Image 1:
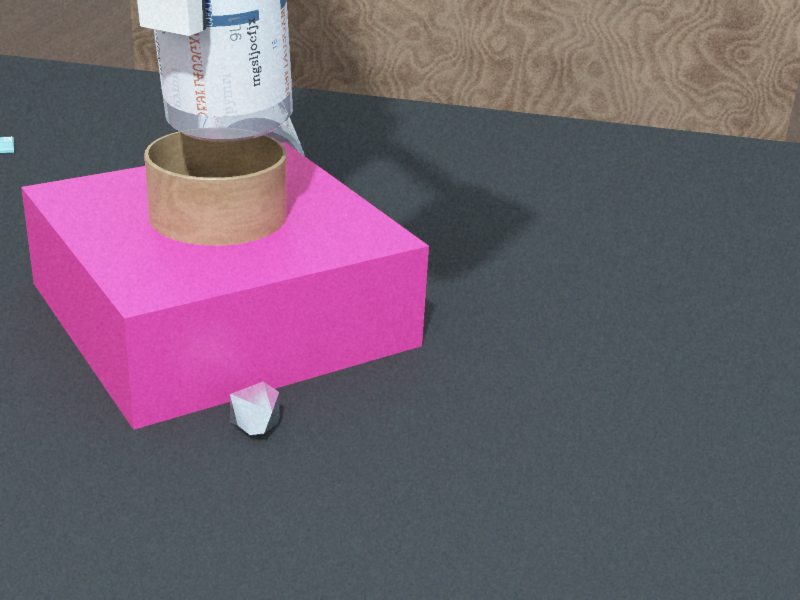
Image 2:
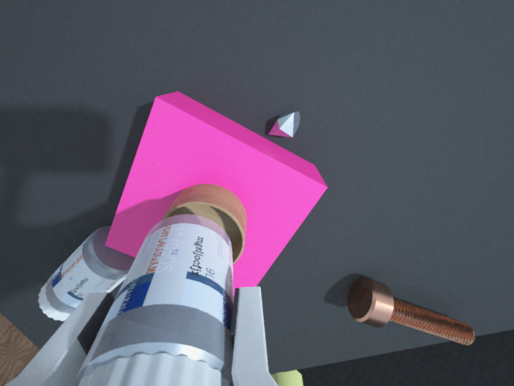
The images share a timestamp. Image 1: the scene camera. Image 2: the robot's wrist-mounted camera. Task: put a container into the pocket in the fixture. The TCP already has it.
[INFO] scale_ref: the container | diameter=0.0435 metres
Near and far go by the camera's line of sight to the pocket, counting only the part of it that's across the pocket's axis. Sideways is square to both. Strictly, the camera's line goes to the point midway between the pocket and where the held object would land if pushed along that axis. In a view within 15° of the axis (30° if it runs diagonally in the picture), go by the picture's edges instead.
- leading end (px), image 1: (230, 115)
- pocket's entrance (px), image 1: (216, 151)
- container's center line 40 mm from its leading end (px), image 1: (219, 2)
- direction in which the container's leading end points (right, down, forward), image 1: [0.00, 0.82, 0.58]
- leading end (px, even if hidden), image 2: (189, 249)
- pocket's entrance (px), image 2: (201, 240)
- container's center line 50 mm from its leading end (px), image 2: (170, 340)
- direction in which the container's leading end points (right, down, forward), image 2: [-0.10, -0.41, 0.90]
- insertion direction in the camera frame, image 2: [0.01, -0.43, 0.90]
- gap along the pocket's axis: 13.3 mm
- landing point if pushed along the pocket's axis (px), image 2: (195, 234)
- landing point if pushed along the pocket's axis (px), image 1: (231, 151)
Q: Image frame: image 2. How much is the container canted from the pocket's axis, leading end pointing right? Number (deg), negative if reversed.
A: -6
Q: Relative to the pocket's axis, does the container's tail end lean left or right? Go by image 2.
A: right
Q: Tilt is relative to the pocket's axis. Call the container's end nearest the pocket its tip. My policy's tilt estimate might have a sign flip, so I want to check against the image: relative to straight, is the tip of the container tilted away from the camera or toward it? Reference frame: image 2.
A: The tip is tilted away from the camera.
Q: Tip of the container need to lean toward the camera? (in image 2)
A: Yes
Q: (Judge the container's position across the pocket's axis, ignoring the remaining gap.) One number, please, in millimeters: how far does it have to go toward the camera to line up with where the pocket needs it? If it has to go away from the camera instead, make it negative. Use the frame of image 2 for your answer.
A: -2.6 mm
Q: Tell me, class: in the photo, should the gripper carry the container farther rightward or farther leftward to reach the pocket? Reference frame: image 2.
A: It should carry it farther rightward.
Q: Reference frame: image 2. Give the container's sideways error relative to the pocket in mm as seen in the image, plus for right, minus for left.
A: -4.4 mm
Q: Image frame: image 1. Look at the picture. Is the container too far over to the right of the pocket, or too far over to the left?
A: right
